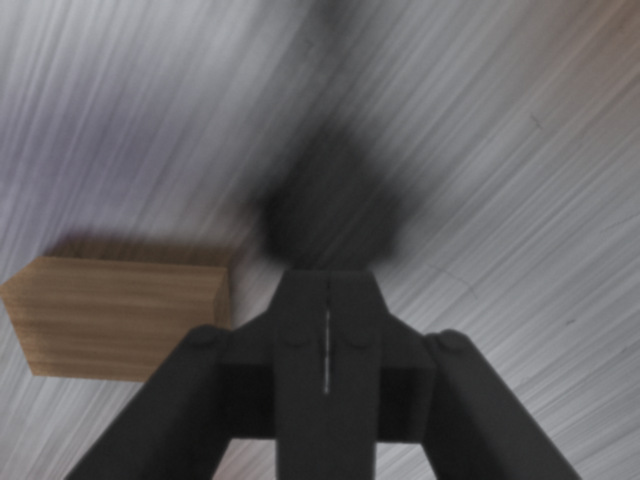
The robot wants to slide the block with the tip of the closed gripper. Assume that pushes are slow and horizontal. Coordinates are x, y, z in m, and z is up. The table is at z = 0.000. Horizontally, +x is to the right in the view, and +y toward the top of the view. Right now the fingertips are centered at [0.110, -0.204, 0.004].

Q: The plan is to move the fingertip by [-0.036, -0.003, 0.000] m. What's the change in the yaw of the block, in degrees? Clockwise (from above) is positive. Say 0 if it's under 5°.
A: 0
